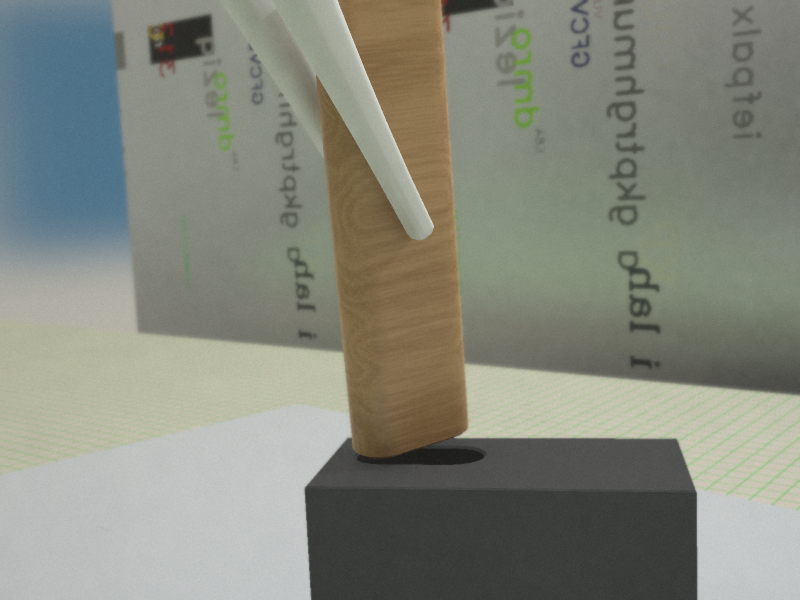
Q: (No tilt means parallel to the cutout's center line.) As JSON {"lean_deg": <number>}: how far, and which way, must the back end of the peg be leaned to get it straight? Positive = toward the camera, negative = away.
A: {"lean_deg": -8}
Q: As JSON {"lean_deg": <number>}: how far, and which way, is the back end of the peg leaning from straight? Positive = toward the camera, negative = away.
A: {"lean_deg": 8}
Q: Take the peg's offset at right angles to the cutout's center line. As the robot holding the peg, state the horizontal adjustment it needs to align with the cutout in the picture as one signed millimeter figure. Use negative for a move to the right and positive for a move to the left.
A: -1.8 mm
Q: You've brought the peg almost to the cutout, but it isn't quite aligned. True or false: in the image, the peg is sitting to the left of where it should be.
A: True
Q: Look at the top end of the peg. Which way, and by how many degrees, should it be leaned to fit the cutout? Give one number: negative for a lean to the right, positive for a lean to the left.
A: -2°
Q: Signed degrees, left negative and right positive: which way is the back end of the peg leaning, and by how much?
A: -2°
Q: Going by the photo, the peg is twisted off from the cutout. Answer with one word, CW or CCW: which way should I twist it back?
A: CW
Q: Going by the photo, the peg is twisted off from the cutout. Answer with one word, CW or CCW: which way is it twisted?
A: CCW
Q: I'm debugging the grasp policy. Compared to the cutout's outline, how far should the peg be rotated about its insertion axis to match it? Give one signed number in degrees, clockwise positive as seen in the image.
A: 40°
